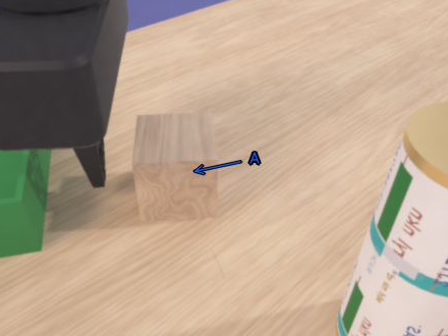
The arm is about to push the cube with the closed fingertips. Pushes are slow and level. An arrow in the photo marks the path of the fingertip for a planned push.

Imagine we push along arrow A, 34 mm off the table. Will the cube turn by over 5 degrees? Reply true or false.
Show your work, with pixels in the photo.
The push goes from (240, 161) to (195, 171).
In the photo, it goes mostly left.
The center of mass is at (176, 165). Projected to the push's height, it's at (176, 158).
The push's line passes below the center of mass.
Pushing left, below the center of mass, turns it clockwise.
Answer: true
